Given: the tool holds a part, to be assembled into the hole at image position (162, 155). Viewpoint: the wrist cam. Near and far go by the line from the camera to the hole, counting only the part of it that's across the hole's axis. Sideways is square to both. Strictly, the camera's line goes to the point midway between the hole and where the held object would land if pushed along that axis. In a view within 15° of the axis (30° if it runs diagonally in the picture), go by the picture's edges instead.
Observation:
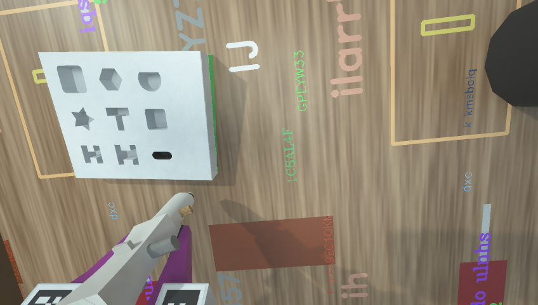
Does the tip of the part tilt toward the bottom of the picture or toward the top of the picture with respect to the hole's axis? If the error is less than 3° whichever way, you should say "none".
none
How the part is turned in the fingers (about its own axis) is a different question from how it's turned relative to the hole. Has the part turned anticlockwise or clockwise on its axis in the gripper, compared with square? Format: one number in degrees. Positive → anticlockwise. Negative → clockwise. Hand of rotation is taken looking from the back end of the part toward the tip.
23
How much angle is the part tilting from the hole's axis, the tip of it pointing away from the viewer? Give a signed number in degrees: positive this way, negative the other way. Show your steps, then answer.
If it were straight, the part would be seen about 37° from end-on
It's seen about 36° from end-on
Its back end leans 37 - 36 = 1° toward the viewer, so its tip points away from the viewer
Final answer: 1
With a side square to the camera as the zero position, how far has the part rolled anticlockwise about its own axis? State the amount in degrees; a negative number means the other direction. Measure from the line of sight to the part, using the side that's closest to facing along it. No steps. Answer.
-27
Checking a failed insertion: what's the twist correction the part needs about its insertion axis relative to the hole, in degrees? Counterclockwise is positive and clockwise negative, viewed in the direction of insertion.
-23°
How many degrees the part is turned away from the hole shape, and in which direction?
23° counterclockwise
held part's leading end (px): (188, 194)
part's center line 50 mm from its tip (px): (141, 251)
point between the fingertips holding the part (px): (165, 227)
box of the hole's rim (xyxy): [152, 151, 171, 159]
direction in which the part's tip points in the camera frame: [0.00, -0.28, 0.96]
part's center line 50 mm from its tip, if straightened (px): (137, 251)
